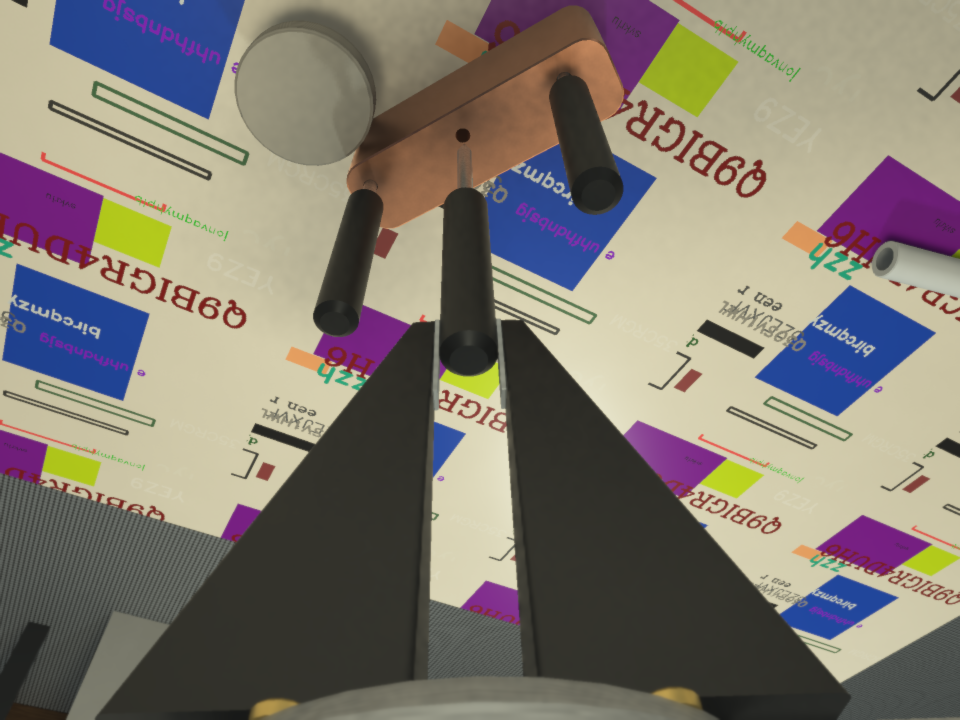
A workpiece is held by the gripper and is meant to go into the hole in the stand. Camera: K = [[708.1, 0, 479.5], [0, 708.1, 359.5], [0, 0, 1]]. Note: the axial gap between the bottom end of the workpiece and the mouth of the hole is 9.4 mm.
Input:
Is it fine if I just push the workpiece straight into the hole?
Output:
Not yet. Shift the workpiece 0.5 mm left and 0.9 mm away from the camera. Then push it straight in.
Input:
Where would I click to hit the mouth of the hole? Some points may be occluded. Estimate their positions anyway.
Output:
(462, 135)
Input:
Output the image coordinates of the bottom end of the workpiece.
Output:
(464, 144)
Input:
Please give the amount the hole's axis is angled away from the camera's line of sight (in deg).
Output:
22
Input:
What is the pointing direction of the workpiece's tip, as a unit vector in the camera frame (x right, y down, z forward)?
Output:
[-0.03, -0.63, 0.78]
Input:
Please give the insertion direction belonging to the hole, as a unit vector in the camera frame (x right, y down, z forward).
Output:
[0.00, -0.63, 0.77]
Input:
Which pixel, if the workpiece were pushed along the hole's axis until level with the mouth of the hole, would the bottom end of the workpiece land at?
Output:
(464, 132)
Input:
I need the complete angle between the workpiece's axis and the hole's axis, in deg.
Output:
1
